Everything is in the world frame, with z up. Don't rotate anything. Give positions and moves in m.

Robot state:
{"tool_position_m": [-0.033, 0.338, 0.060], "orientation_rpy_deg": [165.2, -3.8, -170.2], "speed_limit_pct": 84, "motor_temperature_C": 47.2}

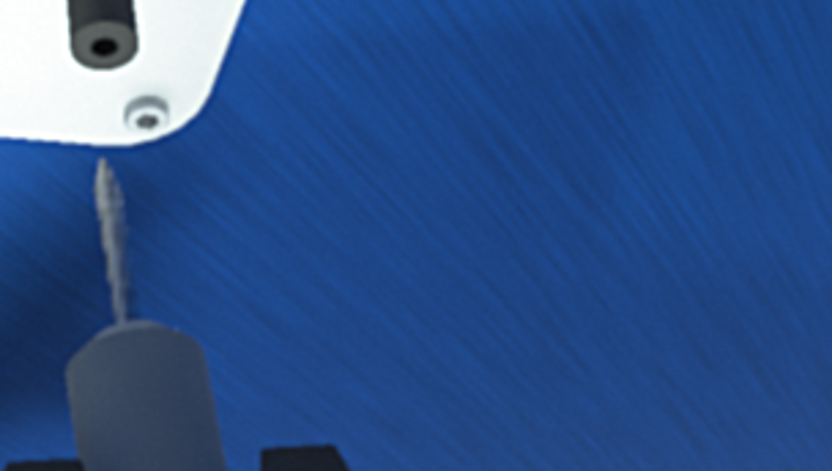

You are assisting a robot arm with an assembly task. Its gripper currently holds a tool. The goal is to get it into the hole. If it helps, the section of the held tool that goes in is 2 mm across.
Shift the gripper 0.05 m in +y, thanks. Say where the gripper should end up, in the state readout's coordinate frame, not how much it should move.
[-0.033, 0.388, 0.060]
